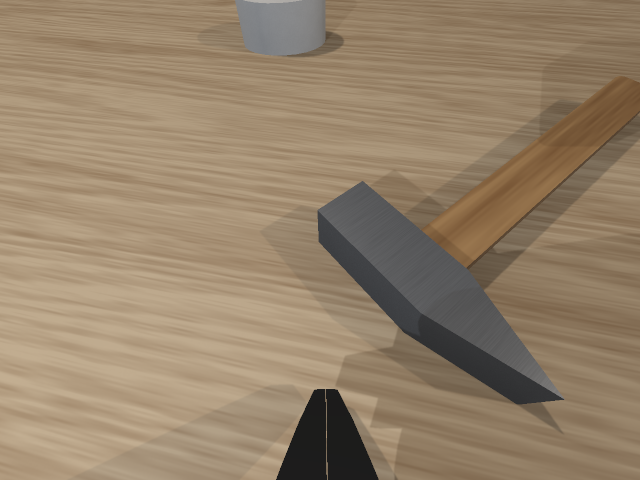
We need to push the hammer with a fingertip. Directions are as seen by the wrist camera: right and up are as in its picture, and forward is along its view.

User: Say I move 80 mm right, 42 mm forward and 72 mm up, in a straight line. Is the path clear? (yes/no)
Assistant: no

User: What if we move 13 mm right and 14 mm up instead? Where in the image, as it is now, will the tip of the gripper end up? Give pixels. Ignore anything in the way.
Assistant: (360, 358)
